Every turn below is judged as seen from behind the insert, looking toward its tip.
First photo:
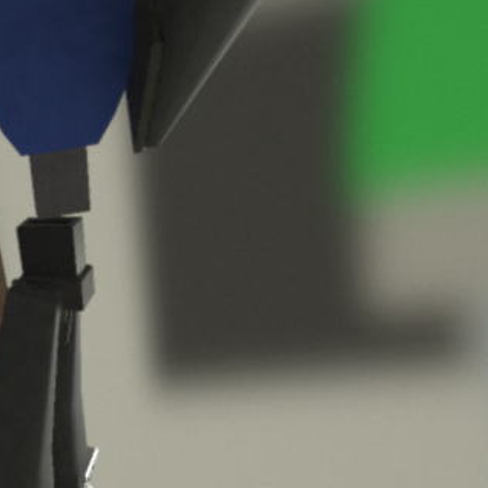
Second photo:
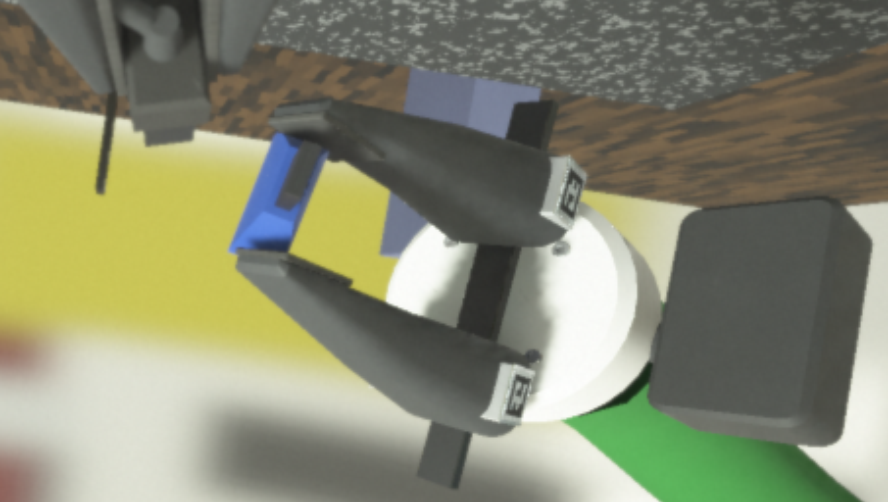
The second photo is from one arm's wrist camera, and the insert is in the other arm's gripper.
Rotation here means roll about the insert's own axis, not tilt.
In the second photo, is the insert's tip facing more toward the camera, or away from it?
Toward
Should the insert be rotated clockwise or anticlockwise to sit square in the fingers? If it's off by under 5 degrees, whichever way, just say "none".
Clockwise
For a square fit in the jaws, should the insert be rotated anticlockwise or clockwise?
Clockwise
